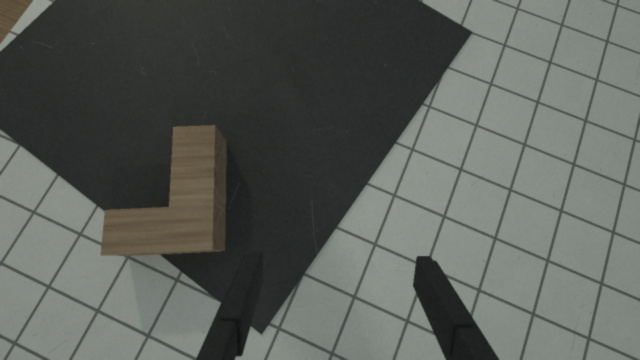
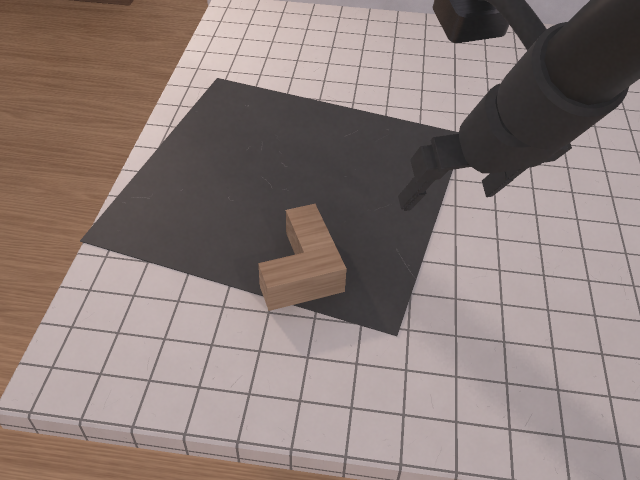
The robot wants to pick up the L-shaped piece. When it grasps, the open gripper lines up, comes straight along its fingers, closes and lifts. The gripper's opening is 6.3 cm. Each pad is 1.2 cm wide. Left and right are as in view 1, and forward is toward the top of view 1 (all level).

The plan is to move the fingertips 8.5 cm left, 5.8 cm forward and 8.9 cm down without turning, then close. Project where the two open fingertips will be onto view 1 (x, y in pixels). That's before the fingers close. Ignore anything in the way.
[165, 180] and [254, 182]

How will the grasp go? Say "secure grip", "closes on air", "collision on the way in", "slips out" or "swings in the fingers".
secure grip

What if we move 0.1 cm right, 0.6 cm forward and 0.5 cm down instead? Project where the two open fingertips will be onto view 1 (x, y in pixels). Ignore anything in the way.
[266, 251] and [411, 255]

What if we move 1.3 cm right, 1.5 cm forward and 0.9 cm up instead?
[293, 228] and [449, 233]
